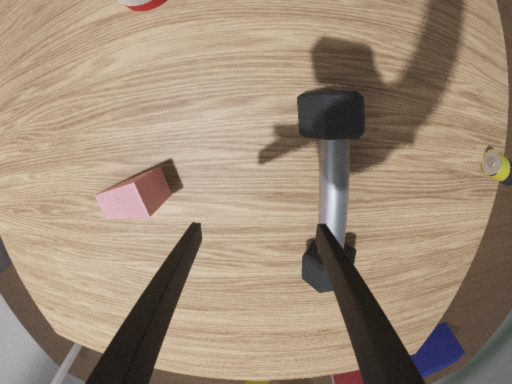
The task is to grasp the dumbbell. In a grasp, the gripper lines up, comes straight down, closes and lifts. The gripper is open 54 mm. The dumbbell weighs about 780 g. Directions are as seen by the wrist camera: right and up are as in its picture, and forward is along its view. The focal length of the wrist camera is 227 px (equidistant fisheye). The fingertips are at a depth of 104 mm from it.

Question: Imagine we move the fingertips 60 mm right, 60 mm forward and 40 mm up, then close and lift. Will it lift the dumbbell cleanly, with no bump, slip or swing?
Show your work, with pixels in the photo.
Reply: Open fingertips: (302, 162) and (367, 164)
Their height above the table: 23 mm
Way in: clear.
The fingers overlap it by 12 mm from their tips.
Width at the pads: 24 mm
Once gripped, the pads press on it about 5° from head-on.
Weight: about 780 g
Center of mass: (333, 199), 29 mm horizontally from the middle of where it's gripped
That's more twist than the pads can resist.
Answer: No.

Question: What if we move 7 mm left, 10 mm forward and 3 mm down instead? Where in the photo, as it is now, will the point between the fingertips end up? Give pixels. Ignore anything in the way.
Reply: (244, 233)

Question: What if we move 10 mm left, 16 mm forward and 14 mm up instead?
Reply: (240, 199)

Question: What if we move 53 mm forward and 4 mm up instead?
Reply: (257, 212)

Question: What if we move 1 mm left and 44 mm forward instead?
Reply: (256, 220)
